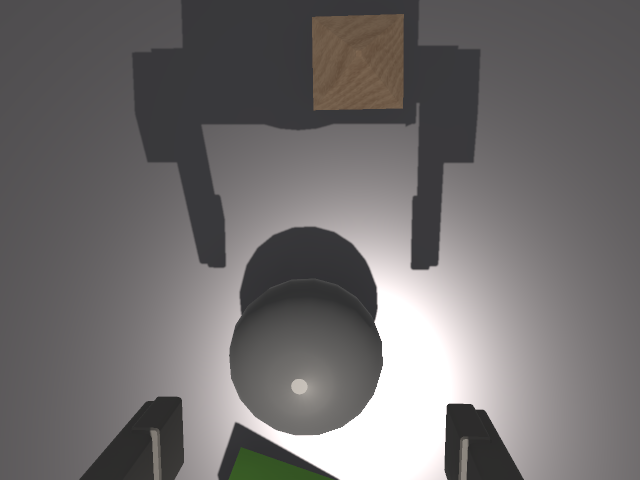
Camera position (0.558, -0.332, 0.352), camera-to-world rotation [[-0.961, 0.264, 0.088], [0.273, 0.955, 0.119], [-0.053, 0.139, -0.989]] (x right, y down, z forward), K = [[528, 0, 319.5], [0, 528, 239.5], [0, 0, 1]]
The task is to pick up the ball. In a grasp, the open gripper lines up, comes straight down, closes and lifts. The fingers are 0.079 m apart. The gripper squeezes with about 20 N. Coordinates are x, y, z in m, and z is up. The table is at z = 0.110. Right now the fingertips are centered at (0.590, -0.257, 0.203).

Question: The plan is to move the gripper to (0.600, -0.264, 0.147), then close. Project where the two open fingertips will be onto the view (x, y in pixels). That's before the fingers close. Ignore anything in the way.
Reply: (197, 355) and (391, 359)

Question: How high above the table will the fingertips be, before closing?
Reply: 0.037 m

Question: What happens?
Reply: It's held firmly, and lifts cleanly.

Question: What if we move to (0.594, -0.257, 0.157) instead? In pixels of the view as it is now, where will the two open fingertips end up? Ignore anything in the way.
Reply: (210, 375) and (413, 379)

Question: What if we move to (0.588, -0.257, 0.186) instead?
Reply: (202, 405) and (440, 411)

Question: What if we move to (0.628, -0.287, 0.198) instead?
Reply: (44, 367) and (295, 372)

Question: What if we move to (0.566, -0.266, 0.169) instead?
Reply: (267, 347) and (489, 352)

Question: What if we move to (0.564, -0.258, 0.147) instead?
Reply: (284, 347) and (482, 351)

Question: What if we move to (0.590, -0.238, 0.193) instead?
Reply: (210, 469) and (454, 477)
